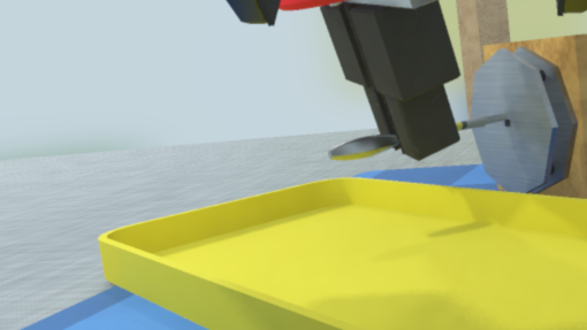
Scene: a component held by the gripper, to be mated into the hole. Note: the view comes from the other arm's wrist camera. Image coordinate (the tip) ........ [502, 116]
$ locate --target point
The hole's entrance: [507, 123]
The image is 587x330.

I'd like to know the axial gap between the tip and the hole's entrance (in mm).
0 mm
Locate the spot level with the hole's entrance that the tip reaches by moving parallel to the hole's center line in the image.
[503, 116]
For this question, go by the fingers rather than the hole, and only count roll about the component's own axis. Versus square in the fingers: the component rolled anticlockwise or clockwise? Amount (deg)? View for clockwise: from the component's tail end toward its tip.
Can't tell exactly from this view: probably between 17° clockwise and 37° anticlockwise. A closer look or another angle would help.
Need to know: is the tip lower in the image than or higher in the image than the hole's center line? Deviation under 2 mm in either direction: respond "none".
Higher
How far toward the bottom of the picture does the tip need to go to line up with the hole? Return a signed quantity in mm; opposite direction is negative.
3
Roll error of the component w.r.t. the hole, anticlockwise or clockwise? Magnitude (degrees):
Unclear from this view: somewhere between 8° anticlockwise and 62° anticlockwise. A closer look or another angle would help.
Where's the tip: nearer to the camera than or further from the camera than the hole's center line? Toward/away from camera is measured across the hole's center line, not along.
Further
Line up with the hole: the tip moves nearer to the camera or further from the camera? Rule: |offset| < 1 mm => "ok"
Nearer
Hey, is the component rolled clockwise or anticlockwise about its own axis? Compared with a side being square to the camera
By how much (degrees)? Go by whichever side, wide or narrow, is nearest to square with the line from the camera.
Can't tell exactly from this view: probably between 2° anticlockwise and 56° anticlockwise. I'd look again from closer, or from another side.
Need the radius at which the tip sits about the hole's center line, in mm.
4 mm
